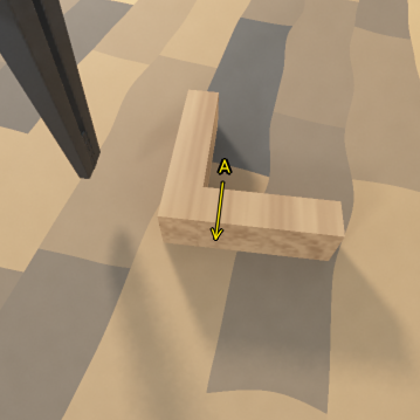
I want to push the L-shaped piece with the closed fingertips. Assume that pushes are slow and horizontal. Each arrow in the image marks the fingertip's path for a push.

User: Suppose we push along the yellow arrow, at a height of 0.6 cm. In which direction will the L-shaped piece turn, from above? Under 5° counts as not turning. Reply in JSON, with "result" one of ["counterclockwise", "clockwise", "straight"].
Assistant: {"result": "straight"}
